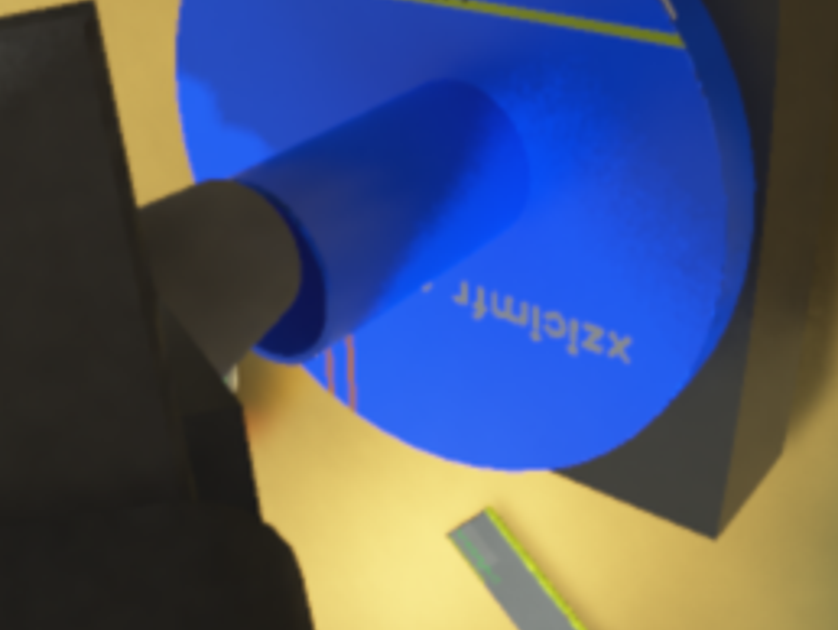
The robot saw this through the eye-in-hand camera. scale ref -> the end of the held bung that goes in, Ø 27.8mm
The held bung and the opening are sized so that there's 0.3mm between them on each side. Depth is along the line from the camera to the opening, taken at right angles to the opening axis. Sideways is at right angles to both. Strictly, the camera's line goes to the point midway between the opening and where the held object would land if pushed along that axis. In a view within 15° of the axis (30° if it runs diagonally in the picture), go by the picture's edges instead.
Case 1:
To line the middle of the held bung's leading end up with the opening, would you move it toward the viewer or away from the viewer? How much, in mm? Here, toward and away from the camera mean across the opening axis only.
4 mm away
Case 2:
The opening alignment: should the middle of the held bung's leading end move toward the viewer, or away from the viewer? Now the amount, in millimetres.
4 mm away
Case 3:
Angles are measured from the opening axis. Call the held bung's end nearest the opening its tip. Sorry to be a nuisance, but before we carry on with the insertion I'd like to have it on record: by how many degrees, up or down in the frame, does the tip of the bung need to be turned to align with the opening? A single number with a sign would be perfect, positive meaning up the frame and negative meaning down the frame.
-5°
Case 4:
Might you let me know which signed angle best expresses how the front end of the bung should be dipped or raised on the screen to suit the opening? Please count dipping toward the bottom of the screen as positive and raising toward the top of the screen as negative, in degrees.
+5°
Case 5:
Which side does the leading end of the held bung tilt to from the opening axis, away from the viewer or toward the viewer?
away
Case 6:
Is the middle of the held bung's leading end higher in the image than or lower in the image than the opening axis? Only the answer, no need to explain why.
higher
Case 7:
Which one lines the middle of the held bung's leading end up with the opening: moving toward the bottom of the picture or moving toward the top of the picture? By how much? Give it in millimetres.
5 mm down
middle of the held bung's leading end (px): [234, 251]
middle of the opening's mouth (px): [258, 274]
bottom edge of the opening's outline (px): [302, 354]
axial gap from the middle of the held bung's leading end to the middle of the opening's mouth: 5 mm
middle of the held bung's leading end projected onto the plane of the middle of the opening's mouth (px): [256, 239]
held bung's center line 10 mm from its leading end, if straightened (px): [185, 277]
